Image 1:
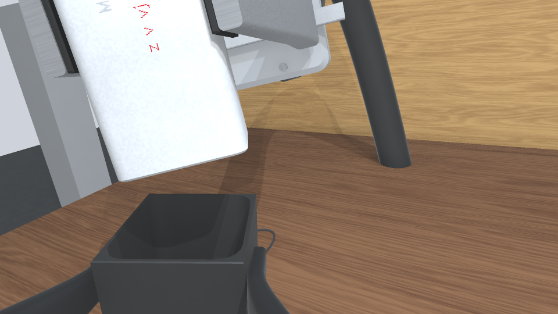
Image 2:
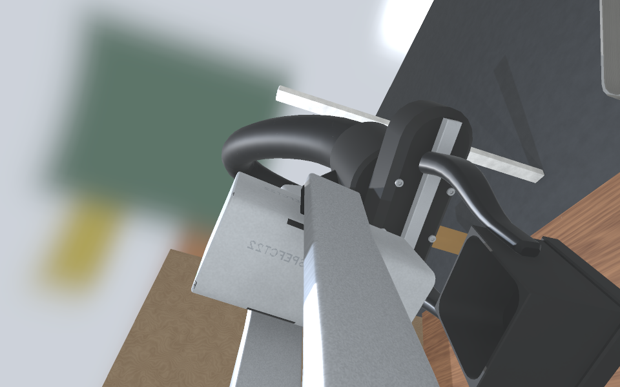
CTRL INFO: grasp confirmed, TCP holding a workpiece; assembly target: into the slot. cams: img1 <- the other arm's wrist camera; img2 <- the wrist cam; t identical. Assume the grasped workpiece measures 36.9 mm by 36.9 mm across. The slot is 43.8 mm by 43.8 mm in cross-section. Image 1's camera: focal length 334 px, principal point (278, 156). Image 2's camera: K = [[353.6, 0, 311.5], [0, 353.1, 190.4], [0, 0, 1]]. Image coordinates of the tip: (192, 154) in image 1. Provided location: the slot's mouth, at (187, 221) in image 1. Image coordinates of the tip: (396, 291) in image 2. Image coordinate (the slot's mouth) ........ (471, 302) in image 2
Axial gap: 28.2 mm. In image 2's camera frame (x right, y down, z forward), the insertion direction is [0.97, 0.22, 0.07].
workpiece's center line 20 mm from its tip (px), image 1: (174, 92)
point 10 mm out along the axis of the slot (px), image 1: (184, 197)
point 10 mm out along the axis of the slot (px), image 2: (448, 297)
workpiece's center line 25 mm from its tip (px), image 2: (344, 272)
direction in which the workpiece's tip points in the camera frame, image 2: [0.90, 0.37, 0.23]
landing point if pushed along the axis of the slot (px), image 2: (461, 304)
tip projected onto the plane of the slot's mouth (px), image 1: (200, 229)
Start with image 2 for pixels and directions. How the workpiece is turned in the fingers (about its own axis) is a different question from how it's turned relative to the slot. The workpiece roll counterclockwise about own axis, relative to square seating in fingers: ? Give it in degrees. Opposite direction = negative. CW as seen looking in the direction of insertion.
16
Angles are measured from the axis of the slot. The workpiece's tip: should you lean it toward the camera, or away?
toward
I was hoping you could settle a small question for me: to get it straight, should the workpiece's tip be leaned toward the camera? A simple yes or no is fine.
Yes
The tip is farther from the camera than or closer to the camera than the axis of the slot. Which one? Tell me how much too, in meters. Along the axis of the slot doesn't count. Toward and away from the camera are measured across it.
0.008 m farther
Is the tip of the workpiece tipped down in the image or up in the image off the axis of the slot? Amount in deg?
7 deg down
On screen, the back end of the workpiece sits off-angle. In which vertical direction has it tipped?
Up
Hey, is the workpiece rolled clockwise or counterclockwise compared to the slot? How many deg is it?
7 deg counterclockwise
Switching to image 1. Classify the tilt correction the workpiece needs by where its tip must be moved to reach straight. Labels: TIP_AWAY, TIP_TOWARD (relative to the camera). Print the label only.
TIP_AWAY
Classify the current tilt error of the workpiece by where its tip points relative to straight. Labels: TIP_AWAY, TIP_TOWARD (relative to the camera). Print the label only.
TIP_TOWARD
